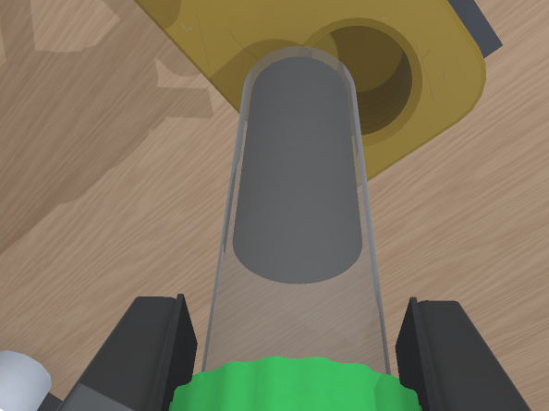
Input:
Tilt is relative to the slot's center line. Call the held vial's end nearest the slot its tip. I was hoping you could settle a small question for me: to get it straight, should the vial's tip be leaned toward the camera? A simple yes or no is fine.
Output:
No
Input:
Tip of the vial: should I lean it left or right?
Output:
Right.
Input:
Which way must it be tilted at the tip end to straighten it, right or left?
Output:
right
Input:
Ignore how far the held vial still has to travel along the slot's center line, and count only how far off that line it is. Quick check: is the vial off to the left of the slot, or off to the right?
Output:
It's off to the left.
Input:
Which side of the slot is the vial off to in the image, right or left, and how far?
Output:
Left, 11.1 mm
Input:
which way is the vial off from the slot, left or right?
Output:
left
